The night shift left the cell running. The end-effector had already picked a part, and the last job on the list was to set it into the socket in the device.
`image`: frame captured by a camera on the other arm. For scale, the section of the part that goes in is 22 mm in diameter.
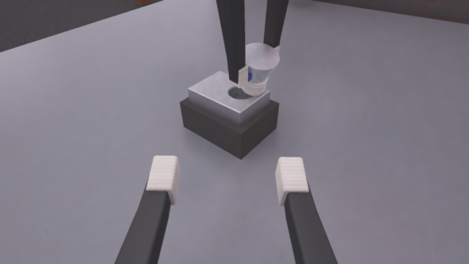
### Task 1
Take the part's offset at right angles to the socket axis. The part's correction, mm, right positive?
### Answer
-9.9 mm
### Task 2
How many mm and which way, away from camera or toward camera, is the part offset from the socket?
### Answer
3.4 mm away from the camera.
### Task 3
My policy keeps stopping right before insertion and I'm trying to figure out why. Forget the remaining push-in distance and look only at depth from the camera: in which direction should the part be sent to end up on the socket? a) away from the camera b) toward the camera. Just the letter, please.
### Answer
b
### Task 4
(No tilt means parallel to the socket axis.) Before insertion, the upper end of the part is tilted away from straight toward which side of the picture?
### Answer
Right
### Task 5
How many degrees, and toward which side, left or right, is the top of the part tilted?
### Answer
7 degrees, right
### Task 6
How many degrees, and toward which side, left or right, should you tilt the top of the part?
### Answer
7 degrees, left
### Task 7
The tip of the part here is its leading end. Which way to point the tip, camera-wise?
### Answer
Toward the camera.
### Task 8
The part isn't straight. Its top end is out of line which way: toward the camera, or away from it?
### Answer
toward
